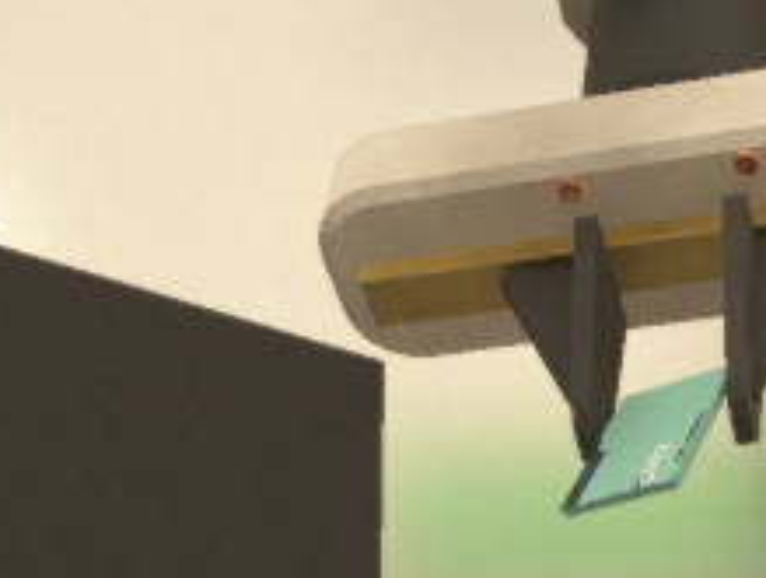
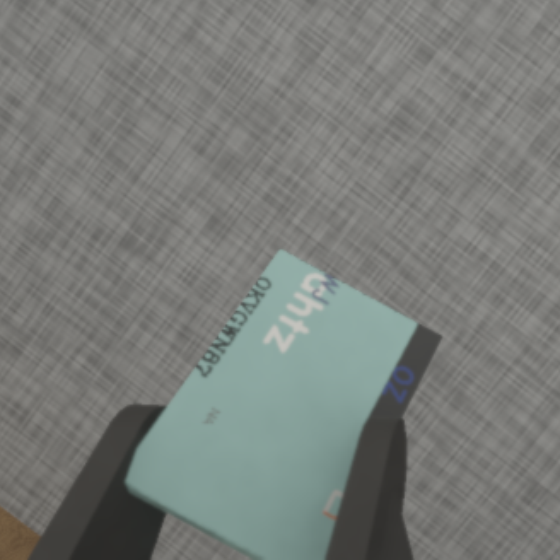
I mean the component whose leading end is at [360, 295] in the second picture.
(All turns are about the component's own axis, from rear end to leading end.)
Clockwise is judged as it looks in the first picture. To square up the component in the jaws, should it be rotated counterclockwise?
No
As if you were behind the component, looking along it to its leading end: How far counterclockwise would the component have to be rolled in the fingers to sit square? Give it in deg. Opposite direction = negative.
20
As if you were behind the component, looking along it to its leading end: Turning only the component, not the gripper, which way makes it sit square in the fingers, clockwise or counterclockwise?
Counterclockwise
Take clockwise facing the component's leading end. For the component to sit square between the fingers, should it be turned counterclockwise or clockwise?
Clockwise
